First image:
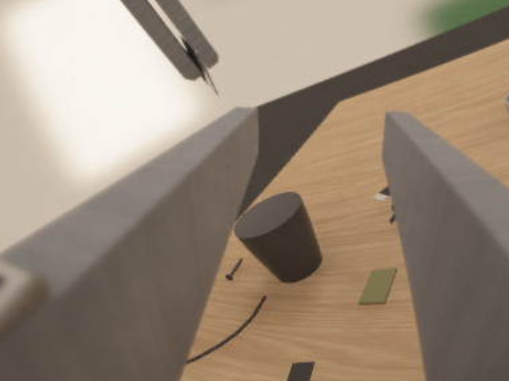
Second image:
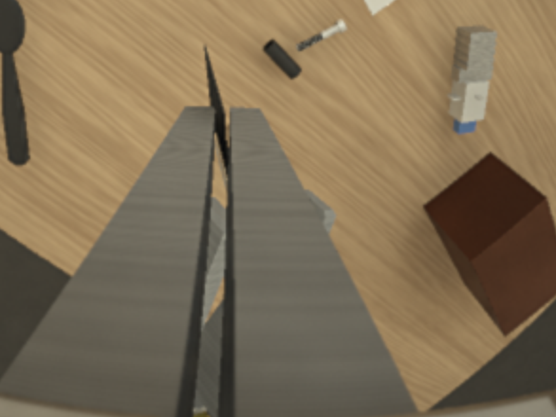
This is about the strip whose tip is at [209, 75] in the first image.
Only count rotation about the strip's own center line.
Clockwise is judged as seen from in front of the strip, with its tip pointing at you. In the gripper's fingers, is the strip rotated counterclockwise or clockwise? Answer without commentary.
clockwise
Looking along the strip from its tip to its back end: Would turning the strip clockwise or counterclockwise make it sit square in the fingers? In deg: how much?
counterclockwise, 13°
